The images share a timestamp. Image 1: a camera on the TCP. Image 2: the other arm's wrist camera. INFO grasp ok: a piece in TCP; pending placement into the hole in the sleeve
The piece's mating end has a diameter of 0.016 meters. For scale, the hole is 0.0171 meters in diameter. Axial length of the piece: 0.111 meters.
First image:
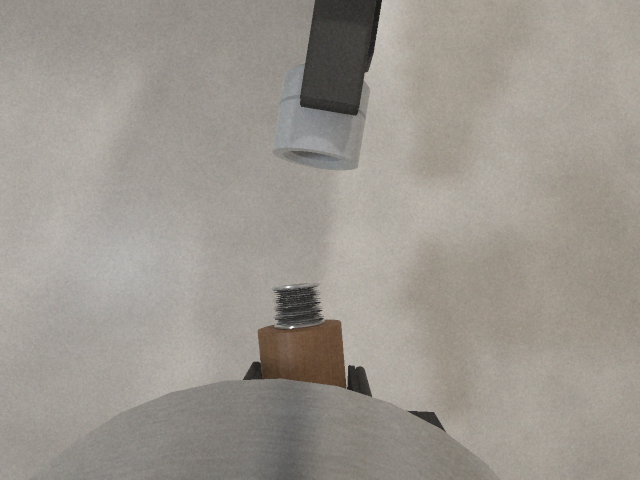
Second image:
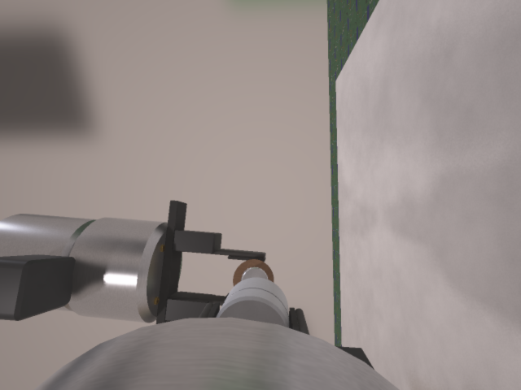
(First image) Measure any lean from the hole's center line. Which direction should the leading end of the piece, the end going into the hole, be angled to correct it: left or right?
right
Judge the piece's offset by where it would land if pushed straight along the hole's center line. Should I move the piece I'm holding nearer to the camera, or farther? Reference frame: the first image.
I should move it farther.
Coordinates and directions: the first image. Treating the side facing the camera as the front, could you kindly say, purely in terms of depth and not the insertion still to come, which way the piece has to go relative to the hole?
Toward the back
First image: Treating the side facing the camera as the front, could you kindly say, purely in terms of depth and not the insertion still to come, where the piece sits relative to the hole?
In front of it
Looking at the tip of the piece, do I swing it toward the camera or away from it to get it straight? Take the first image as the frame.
Toward
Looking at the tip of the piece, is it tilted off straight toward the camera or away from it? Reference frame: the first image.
Away
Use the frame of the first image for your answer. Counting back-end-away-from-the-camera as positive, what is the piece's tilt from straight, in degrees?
-9.3 degrees
